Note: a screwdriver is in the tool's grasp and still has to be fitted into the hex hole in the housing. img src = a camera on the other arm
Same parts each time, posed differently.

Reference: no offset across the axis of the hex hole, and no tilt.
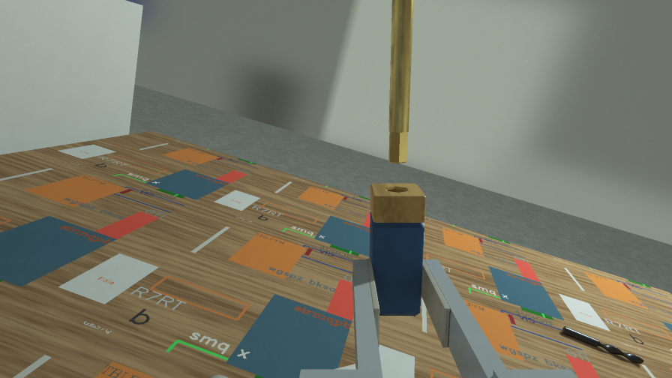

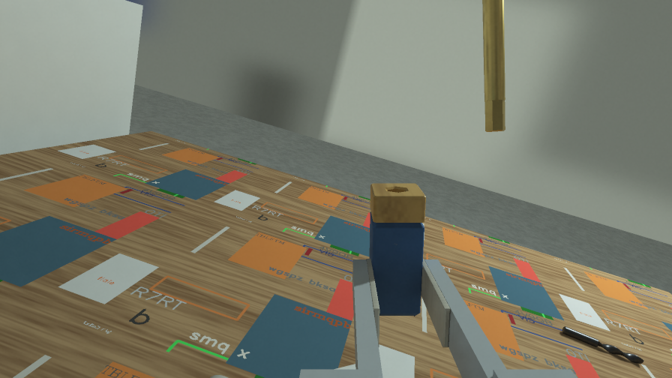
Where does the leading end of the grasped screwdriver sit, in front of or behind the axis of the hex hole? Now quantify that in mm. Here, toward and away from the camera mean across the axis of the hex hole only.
Behind, 11 mm
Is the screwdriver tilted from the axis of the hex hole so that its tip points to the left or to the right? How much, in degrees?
Right, 5.2°
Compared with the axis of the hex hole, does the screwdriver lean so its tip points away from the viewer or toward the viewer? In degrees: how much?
Toward, 6.3°
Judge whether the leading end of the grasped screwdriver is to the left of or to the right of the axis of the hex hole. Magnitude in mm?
Right, 31 mm
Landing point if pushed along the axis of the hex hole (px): [490, 187]
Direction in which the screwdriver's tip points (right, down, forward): [0.06, 0.99, 0.12]
